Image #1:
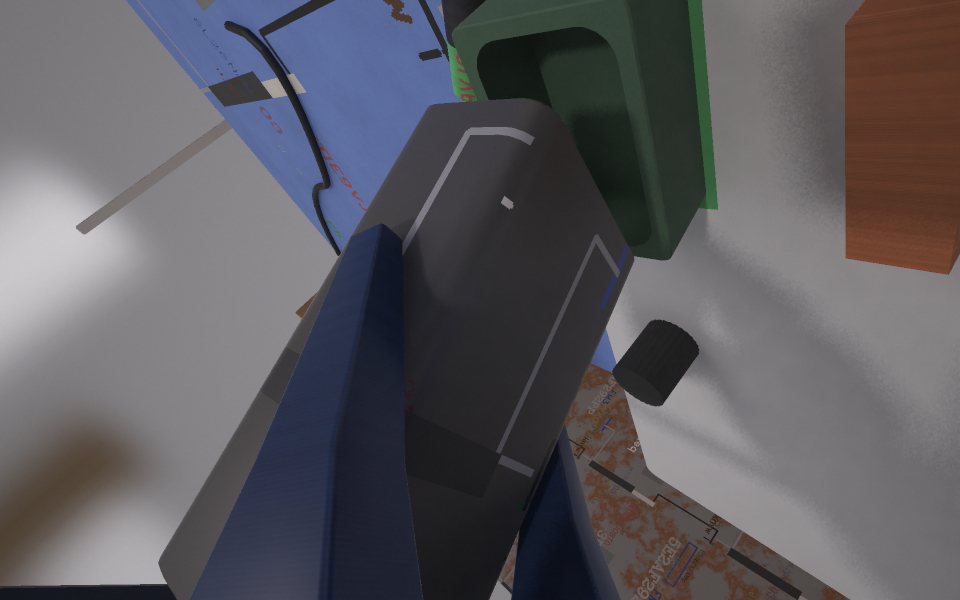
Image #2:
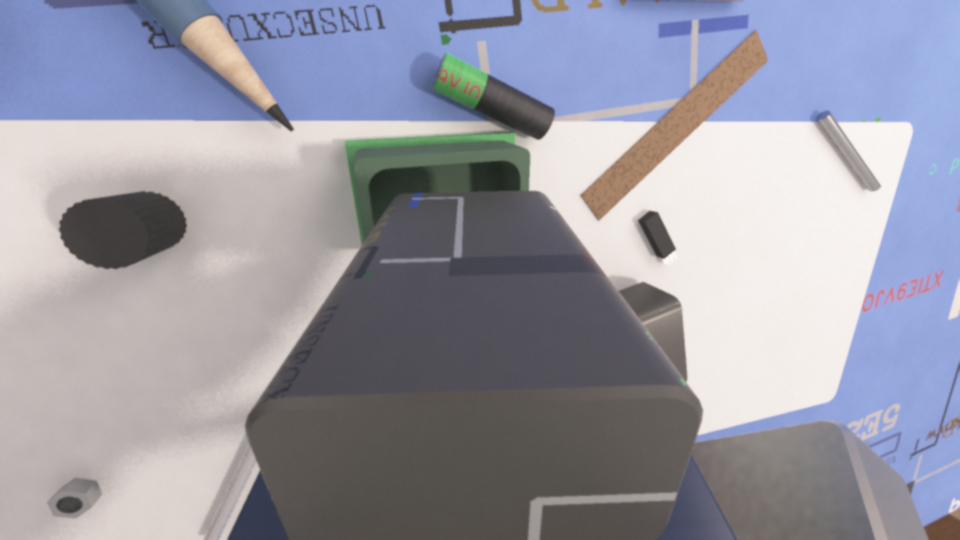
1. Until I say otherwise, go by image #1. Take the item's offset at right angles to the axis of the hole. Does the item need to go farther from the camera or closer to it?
Farther from the camera, by 5 mm.
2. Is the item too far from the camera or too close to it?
Too close to the camera, by 5 mm.
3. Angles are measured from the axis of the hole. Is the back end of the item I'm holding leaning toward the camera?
No.
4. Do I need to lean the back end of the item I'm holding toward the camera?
Yes.
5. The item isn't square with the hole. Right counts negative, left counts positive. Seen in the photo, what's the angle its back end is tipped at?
-10°
